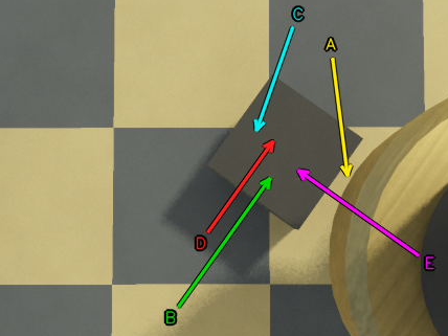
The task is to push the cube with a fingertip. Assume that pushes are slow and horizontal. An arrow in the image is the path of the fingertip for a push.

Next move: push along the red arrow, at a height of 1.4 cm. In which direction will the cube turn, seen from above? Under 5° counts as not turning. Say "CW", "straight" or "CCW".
CW
